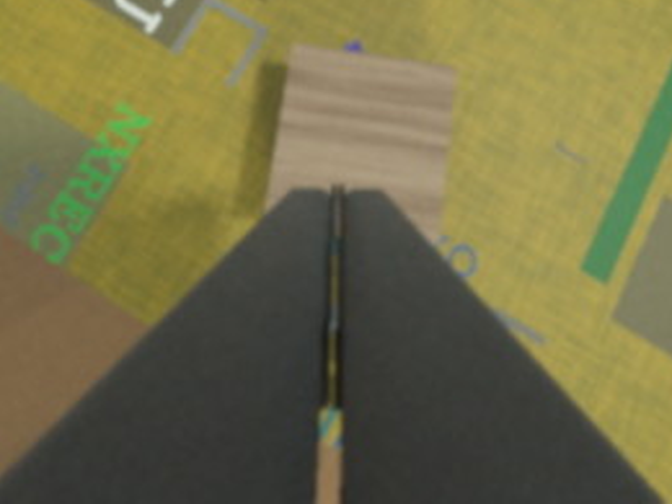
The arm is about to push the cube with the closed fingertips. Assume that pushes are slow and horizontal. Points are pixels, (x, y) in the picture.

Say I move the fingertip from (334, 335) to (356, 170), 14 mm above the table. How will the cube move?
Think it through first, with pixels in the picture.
In the picture, it goes mostly up.
The center of mass is at (361, 144).
The push's line passes through the center of mass.
Pushing up, through the center of mass, slides it with almost no turn.
Answer: It slides along with almost no turn.
